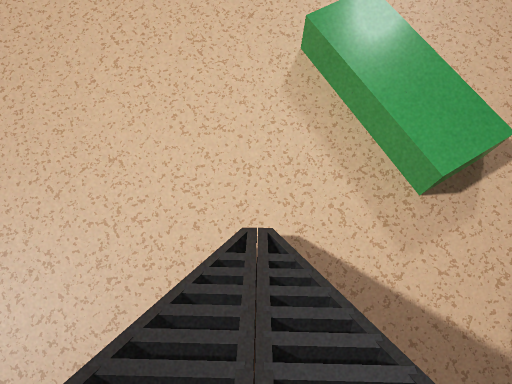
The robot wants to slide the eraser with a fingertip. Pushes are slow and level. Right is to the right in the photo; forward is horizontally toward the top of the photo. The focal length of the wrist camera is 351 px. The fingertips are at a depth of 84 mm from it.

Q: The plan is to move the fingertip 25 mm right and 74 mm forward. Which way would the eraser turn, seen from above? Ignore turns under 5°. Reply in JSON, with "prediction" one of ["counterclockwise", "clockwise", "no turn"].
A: {"prediction": "clockwise"}

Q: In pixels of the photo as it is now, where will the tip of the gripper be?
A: (334, 14)

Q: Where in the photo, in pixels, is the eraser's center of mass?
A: (394, 85)
